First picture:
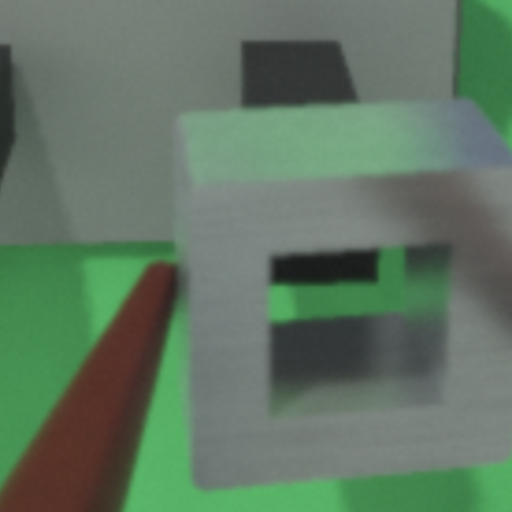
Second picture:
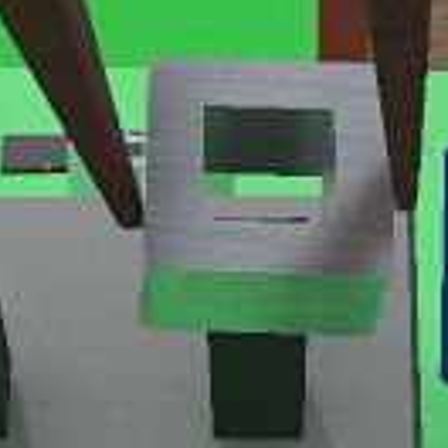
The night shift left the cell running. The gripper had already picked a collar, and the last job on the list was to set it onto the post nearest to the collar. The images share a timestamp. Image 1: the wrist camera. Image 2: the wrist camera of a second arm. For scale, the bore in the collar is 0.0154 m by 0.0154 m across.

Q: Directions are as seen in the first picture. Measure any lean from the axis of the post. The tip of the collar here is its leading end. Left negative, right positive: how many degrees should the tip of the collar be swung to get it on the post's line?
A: 5°
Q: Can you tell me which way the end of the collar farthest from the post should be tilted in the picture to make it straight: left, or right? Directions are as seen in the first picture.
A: Left
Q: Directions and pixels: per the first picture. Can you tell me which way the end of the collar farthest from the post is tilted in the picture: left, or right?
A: Right
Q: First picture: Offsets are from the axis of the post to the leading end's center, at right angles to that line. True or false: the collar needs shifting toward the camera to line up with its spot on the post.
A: False
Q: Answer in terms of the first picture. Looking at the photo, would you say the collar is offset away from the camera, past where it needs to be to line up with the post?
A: No
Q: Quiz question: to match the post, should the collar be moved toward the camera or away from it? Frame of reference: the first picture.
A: Away from it
